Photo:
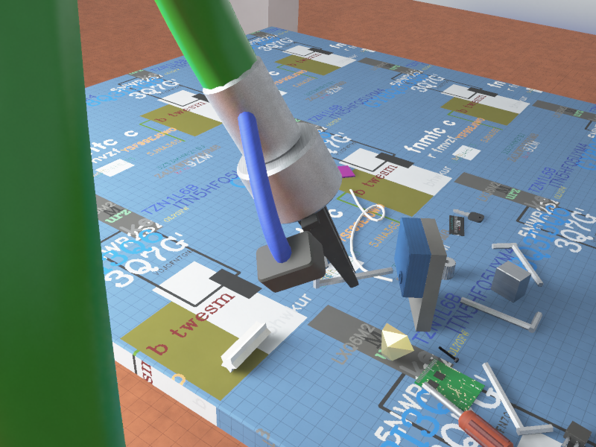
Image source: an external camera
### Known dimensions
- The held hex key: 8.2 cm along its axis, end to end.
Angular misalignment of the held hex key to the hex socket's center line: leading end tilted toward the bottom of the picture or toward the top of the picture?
up
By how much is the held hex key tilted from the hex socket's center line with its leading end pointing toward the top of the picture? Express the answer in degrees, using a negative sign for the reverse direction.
12
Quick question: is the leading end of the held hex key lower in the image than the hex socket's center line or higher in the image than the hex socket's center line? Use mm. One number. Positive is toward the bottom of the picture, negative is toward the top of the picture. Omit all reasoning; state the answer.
-6.6
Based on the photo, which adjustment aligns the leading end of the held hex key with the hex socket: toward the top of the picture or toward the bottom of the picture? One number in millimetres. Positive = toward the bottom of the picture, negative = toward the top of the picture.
6.6
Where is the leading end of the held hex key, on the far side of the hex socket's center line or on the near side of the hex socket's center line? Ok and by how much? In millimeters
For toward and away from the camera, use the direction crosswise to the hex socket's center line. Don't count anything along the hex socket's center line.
Unclear from this view: probably between 21.0 mm to the near side and 2.0 mm to the far side. A closer look or another angle would help.
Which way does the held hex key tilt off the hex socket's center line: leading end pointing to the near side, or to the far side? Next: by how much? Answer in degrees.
12° to the far side
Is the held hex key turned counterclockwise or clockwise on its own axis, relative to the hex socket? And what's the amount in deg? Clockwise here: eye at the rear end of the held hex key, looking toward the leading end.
Can't tell exactly from this view: somewhere between 29° clockwise and 36° counterclockwise. I'd look again from closer, or from another side.
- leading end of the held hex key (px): (392, 270)
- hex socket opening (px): (399, 277)
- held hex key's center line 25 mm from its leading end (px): (368, 274)
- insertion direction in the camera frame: [1.00, 0.04, 0.02]
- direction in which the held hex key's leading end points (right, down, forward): [0.96, -0.15, 0.23]
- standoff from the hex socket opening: 9.6 mm
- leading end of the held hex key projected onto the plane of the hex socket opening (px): (401, 270)
